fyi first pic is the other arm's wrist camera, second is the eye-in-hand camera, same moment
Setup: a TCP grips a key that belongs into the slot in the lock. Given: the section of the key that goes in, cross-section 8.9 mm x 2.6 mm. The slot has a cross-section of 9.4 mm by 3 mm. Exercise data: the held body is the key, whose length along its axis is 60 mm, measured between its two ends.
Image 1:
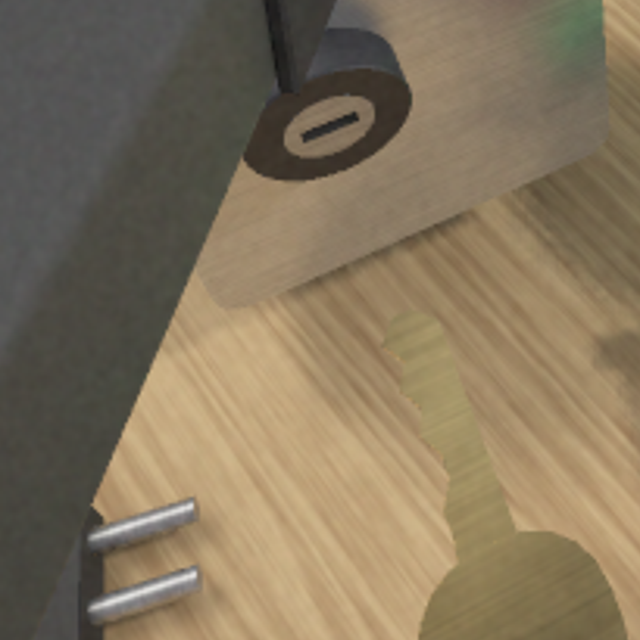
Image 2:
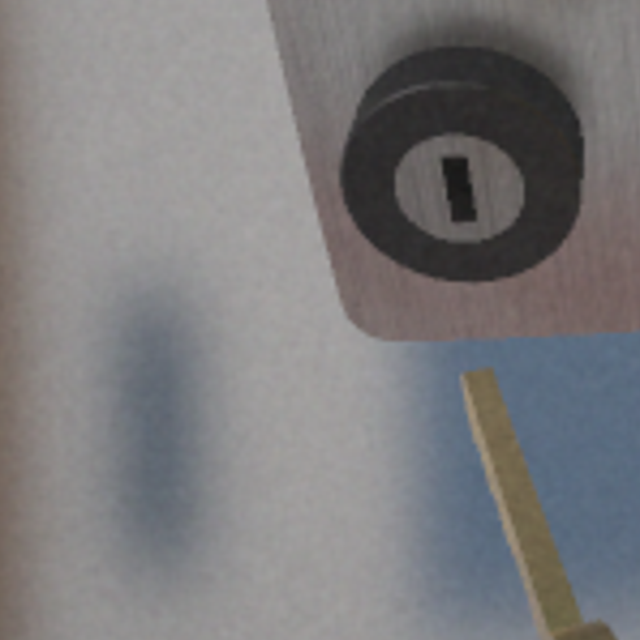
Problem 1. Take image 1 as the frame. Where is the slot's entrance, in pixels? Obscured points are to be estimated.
[330, 126]
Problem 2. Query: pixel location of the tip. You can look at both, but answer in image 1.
[402, 314]
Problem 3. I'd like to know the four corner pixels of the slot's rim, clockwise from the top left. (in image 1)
[299, 133], [356, 110], [359, 120], [303, 143]
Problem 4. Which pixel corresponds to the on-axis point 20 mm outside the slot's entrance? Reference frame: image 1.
[368, 228]
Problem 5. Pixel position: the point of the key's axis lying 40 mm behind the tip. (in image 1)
[505, 599]
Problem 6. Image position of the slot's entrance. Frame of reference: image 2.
[459, 189]
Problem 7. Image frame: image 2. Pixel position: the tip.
[476, 384]
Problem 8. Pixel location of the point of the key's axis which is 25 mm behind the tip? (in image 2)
[545, 588]
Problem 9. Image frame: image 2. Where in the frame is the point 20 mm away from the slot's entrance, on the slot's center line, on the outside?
[438, 301]
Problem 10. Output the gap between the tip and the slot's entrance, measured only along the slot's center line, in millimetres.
32.7 mm
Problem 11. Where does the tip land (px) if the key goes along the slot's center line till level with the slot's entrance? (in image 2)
[503, 185]
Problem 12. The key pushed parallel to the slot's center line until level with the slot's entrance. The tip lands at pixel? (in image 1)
[337, 142]
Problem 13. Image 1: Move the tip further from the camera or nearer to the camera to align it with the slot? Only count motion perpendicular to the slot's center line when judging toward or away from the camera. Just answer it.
Nearer
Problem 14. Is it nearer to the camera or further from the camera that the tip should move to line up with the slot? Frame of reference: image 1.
Nearer
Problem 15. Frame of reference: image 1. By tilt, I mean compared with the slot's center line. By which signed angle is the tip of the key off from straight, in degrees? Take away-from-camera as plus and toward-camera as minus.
-17.3°
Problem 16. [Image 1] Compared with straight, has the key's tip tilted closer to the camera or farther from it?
Closer to the camera.
